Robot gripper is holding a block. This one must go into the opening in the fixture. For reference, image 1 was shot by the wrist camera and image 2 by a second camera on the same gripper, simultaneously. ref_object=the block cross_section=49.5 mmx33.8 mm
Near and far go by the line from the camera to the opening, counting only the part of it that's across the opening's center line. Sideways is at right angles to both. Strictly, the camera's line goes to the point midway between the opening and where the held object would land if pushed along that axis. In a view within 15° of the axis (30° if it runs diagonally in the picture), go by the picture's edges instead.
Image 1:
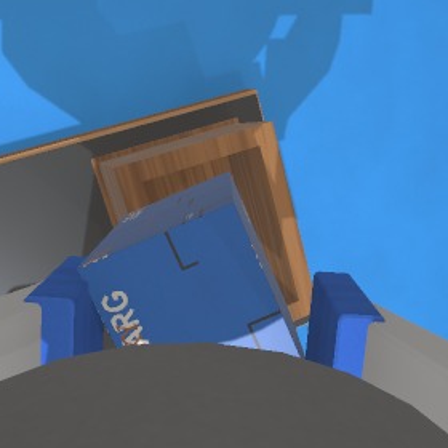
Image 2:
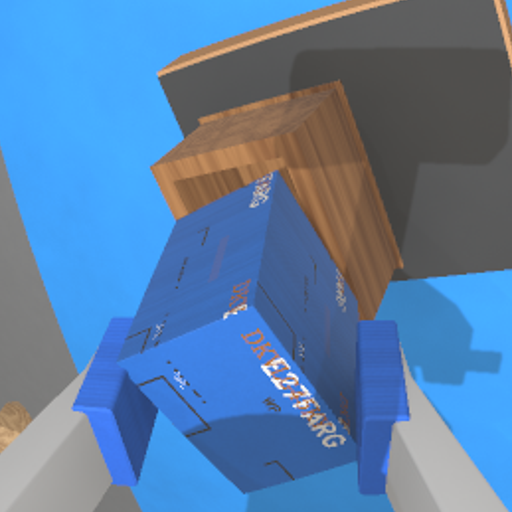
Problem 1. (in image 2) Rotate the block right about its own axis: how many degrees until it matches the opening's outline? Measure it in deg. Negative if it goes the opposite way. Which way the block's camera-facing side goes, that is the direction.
8
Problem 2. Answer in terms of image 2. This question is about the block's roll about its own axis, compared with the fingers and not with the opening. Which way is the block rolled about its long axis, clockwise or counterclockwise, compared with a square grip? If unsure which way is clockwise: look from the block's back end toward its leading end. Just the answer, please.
counterclockwise
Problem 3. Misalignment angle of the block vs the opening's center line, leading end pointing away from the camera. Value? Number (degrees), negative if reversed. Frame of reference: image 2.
13
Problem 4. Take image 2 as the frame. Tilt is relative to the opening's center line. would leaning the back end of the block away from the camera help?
yes
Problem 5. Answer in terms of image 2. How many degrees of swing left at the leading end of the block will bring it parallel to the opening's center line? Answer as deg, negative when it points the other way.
-14
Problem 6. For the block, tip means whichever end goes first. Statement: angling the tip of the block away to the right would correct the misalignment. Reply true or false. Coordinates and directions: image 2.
true
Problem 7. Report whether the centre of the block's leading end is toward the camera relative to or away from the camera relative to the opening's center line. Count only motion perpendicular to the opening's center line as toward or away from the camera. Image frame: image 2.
toward
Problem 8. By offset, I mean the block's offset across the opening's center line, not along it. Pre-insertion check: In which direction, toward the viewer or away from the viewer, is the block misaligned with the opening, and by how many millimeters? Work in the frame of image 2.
Toward the viewer, 8.1 mm
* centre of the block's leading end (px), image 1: (210, 265)
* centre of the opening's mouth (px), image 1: (225, 245)
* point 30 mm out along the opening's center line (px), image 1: (260, 263)
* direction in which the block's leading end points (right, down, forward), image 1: [-0.06, -0.19, 0.98]
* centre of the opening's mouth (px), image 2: (259, 248)
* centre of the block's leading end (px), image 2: (269, 261)
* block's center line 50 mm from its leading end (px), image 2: (252, 379)
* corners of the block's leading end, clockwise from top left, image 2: (176, 220), (277, 169), (357, 300), (263, 339)
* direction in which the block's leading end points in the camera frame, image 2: [0.00, -0.50, 0.87]
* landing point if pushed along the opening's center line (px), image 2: (283, 242)
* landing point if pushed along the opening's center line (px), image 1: (200, 258)
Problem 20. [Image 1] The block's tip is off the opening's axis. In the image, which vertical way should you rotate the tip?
Down
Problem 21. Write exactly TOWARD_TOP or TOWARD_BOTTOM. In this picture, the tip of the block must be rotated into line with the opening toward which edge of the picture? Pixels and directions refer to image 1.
TOWARD_BOTTOM
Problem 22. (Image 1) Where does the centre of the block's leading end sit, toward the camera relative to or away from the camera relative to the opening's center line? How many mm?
toward, 5.3 mm
